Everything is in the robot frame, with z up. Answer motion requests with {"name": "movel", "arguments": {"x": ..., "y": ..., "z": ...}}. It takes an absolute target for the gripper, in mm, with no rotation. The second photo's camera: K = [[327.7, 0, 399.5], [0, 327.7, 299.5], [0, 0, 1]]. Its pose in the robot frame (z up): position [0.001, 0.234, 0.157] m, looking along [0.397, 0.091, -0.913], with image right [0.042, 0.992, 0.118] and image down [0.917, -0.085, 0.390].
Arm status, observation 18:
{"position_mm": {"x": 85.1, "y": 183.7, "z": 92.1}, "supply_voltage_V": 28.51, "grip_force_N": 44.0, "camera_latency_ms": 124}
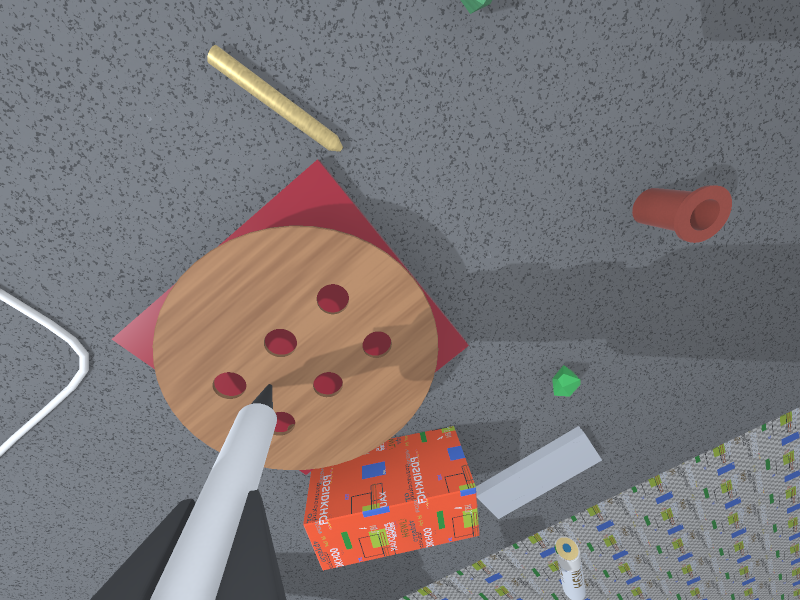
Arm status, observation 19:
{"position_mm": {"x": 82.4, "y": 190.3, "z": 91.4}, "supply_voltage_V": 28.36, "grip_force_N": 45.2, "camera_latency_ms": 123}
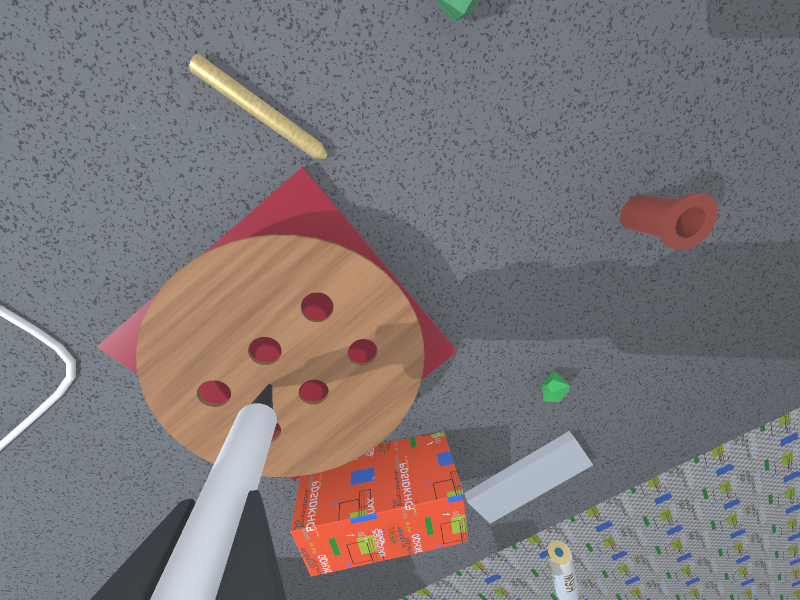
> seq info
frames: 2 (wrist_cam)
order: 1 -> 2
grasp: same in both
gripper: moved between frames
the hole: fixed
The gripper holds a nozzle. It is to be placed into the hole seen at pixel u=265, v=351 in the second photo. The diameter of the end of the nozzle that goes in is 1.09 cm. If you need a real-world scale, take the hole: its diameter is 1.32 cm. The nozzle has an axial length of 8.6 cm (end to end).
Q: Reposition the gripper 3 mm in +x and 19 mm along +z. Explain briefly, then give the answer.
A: Now at {"x": 82.4, "y": 190.3, "z": 91.4}
Move by {"x": 3.0, "y": 0.0, "z": 19.0}
x: 82.4 + 3.0 = 85.4
y: 190.3 + 0.0 = 190.3
z: 91.4 + 19.0 = 110.4
So: {"name": "movel", "arguments": {"x": 85.4, "y": 190.3, "z": 110.4}}
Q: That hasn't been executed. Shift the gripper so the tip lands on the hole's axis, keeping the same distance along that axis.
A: {"name": "movel", "arguments": {"x": 65.5, "y": 191.4, "z": 90.3}}
